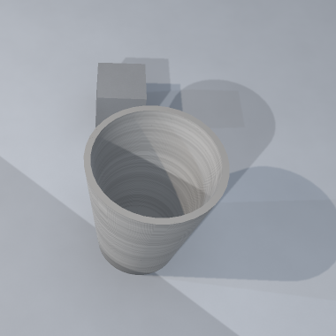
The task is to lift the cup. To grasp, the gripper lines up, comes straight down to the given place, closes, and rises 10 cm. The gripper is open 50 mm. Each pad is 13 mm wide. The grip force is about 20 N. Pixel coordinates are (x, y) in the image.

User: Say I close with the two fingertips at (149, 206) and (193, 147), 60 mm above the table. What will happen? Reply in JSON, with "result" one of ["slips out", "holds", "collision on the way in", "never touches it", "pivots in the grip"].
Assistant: {"result": "holds"}
